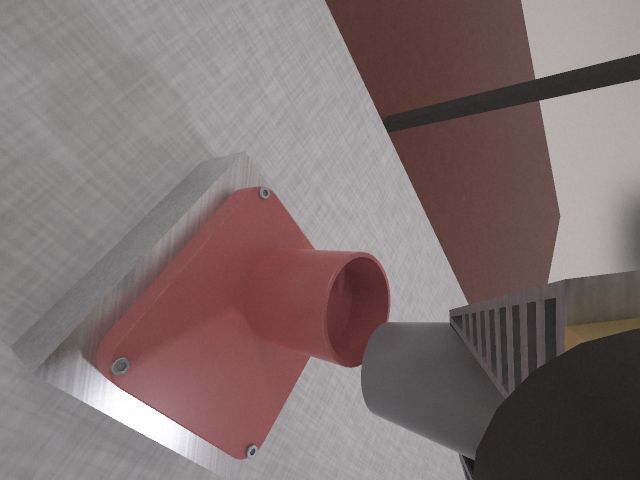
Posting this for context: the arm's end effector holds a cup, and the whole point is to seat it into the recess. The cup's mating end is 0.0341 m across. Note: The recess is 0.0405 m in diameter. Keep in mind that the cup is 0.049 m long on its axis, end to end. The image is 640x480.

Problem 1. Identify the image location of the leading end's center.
(386, 367)
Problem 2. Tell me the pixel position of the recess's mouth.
(360, 309)
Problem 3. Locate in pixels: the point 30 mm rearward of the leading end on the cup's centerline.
(467, 385)
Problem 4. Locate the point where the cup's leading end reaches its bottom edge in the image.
(380, 416)
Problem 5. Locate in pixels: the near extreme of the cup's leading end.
(361, 364)
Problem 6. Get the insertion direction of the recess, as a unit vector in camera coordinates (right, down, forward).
[-0.74, -0.01, 0.67]
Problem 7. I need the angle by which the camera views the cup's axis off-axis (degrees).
60.1°
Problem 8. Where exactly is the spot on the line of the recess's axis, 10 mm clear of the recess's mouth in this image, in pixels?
(382, 312)
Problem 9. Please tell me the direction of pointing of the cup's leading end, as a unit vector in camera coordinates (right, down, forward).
[-0.75, 0.04, 0.66]
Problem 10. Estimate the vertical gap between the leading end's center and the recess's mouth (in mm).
9.6 mm
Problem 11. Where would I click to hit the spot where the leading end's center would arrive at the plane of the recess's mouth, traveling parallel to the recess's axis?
(365, 361)
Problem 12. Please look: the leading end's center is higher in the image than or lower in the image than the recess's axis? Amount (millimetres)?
Lower, 19.2 mm
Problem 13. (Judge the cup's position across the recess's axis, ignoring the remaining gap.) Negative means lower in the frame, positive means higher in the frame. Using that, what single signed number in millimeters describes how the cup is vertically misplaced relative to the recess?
-19.2 mm
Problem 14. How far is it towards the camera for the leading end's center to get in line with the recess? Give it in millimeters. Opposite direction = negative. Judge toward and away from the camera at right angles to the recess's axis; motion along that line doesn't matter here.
10.3
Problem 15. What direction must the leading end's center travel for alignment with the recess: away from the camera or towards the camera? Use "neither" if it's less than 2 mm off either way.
Towards
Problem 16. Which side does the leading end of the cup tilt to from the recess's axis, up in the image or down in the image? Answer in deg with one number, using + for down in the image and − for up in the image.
3.3
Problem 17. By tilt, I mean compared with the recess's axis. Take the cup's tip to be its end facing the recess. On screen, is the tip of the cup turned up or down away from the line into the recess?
down
